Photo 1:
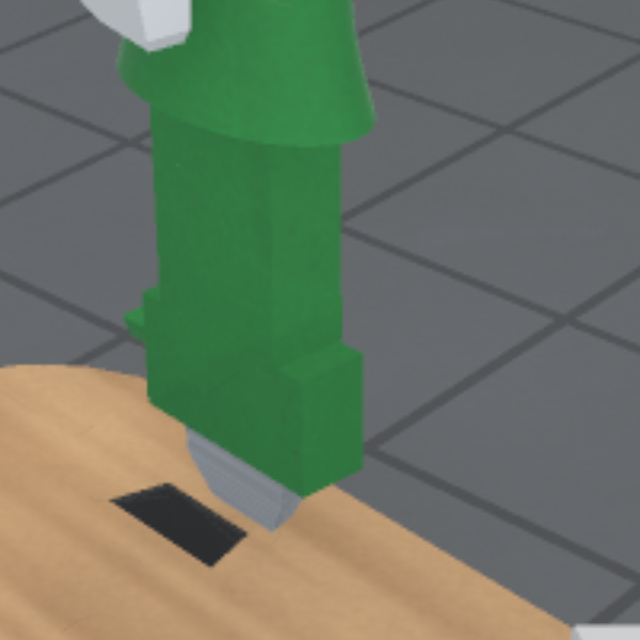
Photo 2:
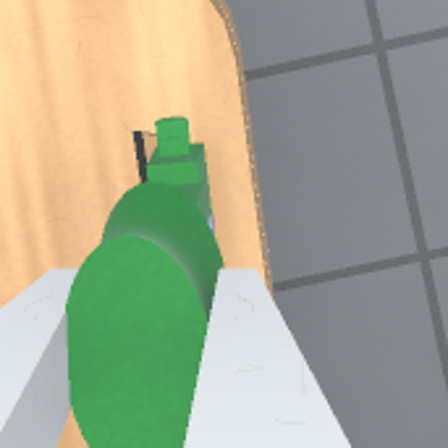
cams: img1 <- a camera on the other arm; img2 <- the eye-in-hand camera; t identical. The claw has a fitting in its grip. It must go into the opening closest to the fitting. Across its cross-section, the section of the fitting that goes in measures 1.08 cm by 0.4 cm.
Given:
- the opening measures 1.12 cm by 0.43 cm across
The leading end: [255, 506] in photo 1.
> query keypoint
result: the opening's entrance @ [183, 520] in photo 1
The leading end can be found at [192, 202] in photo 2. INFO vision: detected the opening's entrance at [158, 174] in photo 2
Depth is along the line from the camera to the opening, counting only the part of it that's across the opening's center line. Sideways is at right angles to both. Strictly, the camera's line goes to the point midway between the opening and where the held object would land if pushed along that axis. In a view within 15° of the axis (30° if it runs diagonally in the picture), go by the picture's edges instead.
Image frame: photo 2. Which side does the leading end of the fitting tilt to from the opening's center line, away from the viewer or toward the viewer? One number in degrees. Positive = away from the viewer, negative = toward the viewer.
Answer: 1

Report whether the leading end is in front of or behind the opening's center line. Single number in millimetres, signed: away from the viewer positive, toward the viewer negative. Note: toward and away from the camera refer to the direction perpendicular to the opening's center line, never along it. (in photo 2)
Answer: 1.6

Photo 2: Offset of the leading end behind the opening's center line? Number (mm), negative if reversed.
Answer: 1.6

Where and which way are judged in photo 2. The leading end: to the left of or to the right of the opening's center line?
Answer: right

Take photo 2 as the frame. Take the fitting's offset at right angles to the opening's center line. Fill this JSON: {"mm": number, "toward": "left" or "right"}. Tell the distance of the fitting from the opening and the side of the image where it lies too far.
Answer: {"mm": 5.2, "toward": "right"}
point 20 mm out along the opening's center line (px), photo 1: [174, 289]
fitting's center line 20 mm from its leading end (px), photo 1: [248, 271]
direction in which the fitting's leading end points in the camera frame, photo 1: [0.03, 0.87, 0.50]
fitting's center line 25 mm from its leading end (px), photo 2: [172, 265]
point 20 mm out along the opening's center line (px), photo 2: [137, 222]
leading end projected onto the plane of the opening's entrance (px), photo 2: [193, 199]
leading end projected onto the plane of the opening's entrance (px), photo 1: [255, 521]
